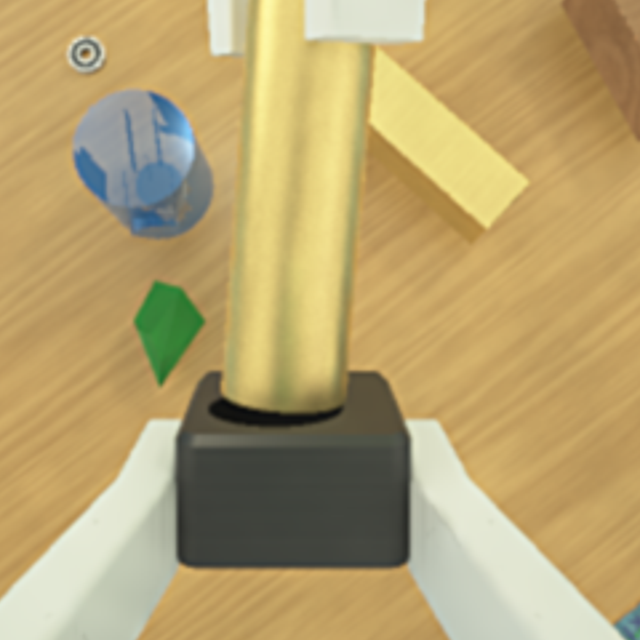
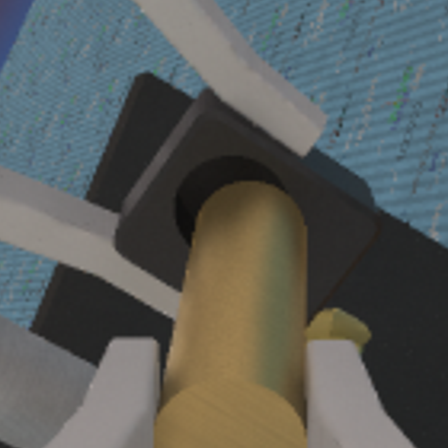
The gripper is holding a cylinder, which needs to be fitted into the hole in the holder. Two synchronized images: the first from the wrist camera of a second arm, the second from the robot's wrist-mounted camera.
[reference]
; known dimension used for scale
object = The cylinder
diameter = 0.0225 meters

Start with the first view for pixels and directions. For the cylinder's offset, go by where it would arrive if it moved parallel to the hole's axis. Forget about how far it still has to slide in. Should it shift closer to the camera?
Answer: Yes
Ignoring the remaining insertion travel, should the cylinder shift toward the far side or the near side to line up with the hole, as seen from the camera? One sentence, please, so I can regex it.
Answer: It should shift toward the near side.
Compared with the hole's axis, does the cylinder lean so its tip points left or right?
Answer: Left
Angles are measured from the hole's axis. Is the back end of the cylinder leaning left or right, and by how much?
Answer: Right, 4.3°
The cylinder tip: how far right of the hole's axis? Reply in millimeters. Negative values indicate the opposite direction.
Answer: 1.5
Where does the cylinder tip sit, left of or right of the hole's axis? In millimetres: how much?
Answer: Right, 1.5 mm
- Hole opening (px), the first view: [275, 407]
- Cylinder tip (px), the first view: [283, 393]
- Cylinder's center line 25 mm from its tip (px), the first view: [294, 256]
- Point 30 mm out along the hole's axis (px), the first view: [275, 236]
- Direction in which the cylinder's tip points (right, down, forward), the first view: [-0.08, 0.99, 0.14]
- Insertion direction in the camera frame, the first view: [0.00, 0.99, 0.13]
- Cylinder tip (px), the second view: [250, 231]
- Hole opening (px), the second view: [231, 210]
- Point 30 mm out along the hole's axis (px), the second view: [230, 267]
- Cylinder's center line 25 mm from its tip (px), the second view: [244, 287]
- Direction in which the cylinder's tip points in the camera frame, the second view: [0.04, -0.38, 0.92]
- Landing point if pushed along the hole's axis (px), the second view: [250, 229]
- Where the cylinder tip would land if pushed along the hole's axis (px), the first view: [283, 398]
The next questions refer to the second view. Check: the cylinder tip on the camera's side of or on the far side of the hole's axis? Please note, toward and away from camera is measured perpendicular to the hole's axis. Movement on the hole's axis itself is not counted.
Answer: Far side
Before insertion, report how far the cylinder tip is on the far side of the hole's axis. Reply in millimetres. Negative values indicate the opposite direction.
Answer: 4.3
